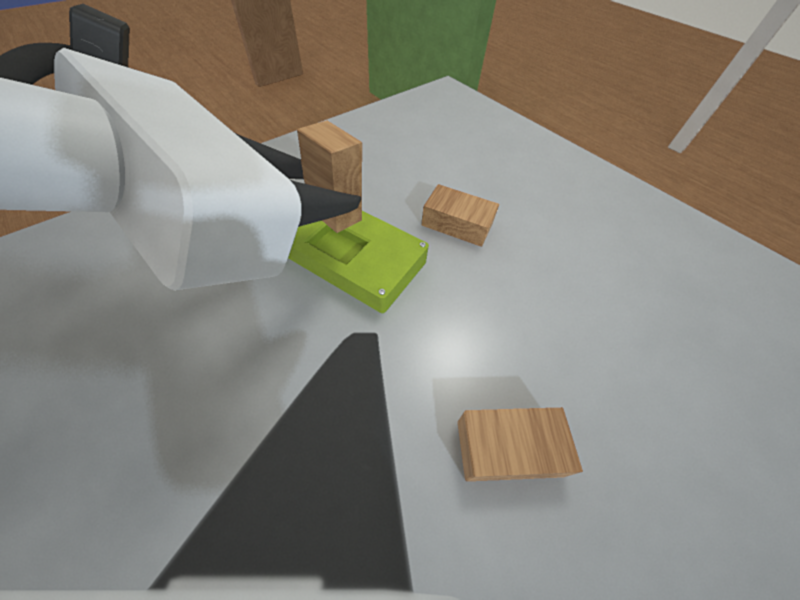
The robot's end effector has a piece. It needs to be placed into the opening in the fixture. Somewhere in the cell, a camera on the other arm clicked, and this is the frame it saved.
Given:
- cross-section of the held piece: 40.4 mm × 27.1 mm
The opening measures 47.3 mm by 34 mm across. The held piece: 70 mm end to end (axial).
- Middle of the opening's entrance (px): (337, 240)
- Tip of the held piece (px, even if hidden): (334, 215)
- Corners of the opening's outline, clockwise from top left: (306, 240), (329, 220), (368, 240), (345, 263)
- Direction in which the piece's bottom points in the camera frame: [-0.09, 0.63, 0.77]
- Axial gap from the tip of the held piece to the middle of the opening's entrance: 29 mm
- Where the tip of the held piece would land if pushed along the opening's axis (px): (338, 239)
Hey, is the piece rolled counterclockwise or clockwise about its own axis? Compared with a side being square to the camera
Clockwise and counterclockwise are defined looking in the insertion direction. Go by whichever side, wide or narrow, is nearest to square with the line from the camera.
Counterclockwise
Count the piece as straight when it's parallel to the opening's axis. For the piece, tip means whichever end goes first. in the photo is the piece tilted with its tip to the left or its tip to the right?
left
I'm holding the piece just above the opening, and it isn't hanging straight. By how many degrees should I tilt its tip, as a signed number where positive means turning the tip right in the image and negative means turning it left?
4°
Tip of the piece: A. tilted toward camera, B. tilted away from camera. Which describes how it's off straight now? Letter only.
A
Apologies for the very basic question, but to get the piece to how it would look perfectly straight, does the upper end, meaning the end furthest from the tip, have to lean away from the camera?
No
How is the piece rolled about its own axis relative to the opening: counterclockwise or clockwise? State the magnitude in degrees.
12° clockwise
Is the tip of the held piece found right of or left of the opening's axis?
Right
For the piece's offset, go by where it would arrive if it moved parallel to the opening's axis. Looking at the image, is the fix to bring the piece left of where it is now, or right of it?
The fix is to bring it left.
